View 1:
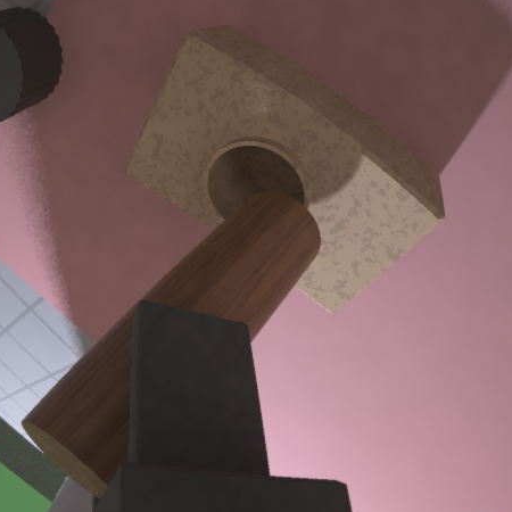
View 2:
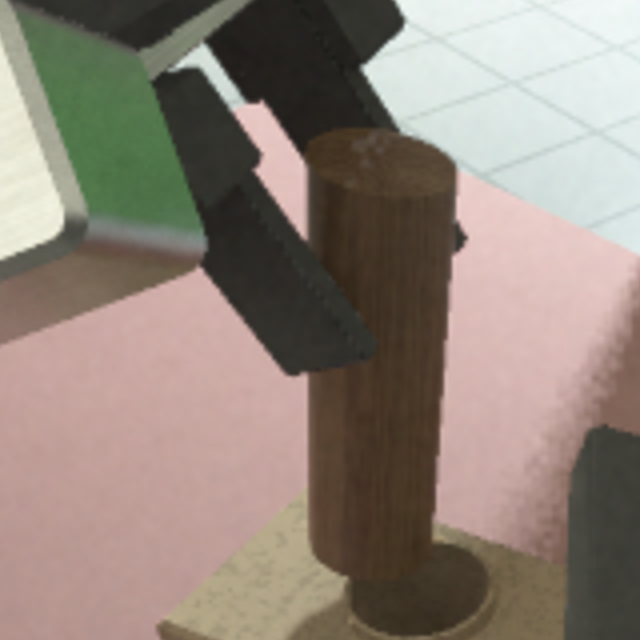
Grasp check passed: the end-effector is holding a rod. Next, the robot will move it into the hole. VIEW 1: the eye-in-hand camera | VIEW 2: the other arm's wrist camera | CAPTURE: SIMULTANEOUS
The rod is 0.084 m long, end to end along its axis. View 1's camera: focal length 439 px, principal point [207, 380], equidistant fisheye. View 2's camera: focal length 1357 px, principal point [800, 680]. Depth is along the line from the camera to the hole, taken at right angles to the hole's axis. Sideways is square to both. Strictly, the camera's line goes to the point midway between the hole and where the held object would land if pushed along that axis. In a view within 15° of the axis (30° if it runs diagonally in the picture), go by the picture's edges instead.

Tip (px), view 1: [279, 231]
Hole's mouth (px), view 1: [254, 192]
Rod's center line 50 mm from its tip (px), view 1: [175, 346]
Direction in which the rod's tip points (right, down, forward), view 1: [0.54, -0.69, 0.48]
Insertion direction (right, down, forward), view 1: [0.37, -0.73, 0.58]
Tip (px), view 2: [371, 542]
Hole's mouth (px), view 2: [419, 587]
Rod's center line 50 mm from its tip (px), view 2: [377, 335]
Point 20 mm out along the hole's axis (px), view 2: [403, 516]
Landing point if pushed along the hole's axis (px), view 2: [377, 564]
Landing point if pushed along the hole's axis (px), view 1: [285, 220]
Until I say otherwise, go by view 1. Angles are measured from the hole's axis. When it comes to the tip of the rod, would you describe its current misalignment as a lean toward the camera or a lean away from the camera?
Toward
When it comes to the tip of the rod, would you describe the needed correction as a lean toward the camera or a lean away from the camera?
Away
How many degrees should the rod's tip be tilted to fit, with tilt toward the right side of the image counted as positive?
-9°
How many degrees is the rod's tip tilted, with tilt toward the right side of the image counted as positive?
9°
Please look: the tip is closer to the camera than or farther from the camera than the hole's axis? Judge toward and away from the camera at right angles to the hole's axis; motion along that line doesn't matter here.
Farther
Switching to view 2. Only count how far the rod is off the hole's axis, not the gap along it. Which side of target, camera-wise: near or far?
Far.
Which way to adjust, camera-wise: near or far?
Near.
